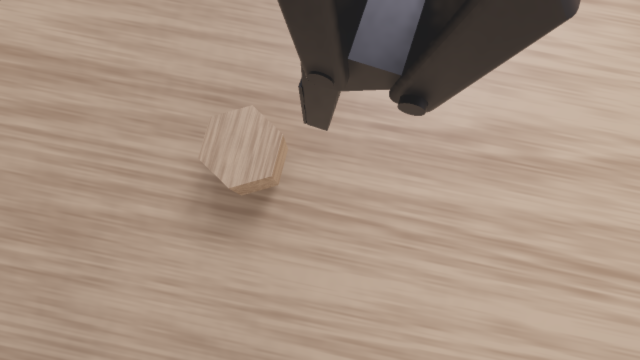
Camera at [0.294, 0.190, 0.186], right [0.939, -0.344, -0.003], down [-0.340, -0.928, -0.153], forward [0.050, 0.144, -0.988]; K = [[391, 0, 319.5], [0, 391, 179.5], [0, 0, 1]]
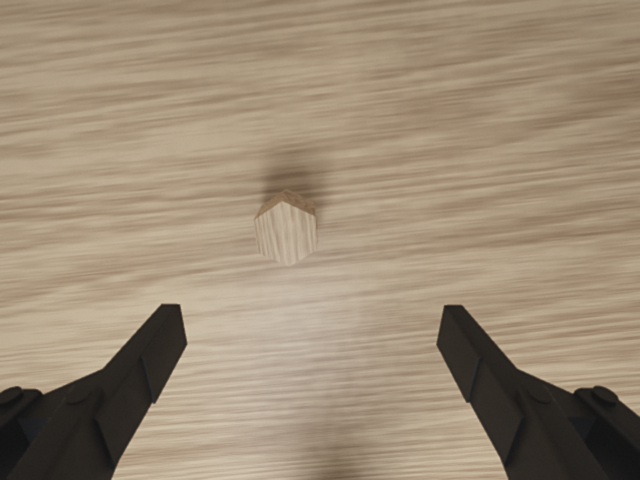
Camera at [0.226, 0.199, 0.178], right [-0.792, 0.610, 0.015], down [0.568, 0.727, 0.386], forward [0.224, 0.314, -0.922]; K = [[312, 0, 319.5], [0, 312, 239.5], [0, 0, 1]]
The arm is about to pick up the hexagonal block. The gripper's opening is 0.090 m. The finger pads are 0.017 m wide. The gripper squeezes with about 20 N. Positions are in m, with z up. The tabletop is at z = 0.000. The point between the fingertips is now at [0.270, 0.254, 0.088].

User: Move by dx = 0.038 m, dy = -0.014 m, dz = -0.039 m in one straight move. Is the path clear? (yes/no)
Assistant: yes

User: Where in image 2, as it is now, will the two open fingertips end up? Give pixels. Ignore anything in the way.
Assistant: [139, 294] and [327, 294]

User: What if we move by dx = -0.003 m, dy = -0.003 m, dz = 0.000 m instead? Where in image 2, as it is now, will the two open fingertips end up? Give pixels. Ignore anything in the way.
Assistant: [182, 314] and [441, 314]

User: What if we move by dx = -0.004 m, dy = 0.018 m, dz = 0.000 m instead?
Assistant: [229, 350] and [474, 350]
